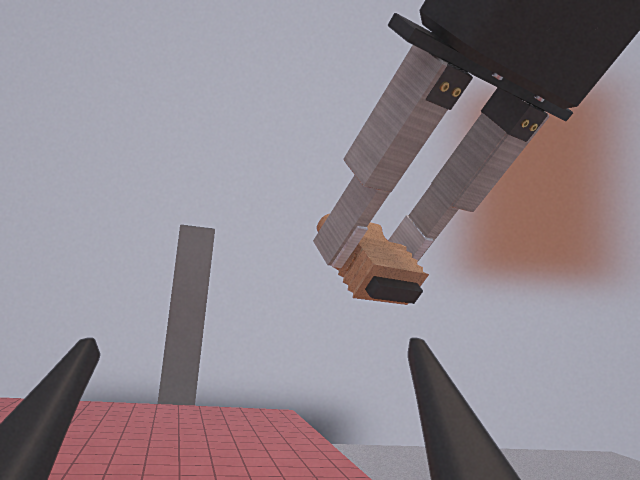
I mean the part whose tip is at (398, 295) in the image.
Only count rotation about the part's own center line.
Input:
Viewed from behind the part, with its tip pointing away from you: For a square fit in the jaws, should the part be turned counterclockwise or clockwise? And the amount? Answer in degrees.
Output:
0°
